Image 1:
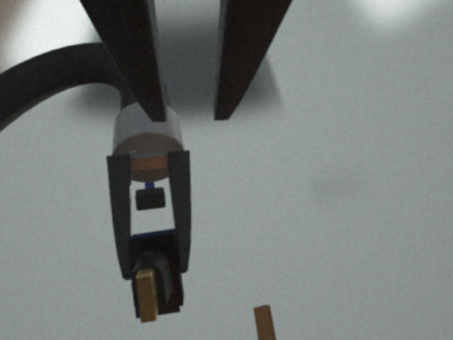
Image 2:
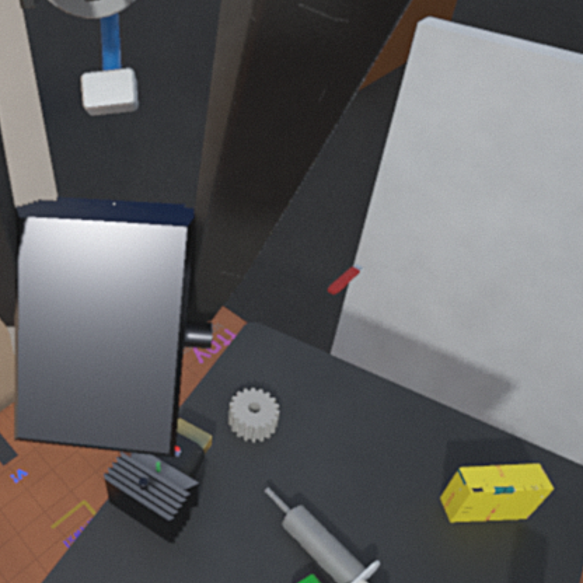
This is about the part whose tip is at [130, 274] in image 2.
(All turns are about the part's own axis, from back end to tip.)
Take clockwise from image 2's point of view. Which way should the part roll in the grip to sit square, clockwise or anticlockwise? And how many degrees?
4 deg anticlockwise
